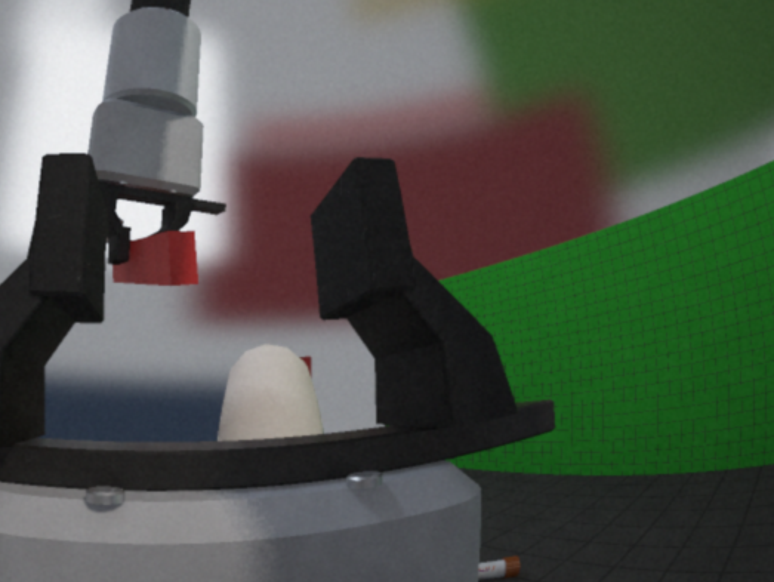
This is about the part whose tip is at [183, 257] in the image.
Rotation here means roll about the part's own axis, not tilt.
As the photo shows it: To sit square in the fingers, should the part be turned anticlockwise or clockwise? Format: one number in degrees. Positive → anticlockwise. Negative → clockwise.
-10

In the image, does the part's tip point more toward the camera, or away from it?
Toward

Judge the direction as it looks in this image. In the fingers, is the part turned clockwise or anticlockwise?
Anticlockwise
